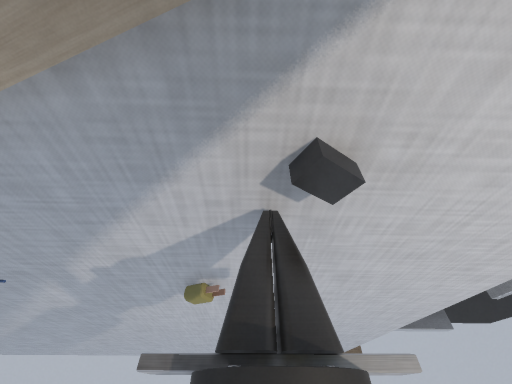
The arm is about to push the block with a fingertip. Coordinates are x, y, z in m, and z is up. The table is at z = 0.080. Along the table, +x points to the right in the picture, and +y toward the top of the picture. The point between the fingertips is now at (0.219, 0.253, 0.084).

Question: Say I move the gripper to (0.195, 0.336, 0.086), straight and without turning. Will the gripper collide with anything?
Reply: No.

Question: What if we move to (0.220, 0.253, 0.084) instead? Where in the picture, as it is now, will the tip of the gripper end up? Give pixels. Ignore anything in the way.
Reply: (270, 215)

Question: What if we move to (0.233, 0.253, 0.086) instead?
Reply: (290, 217)
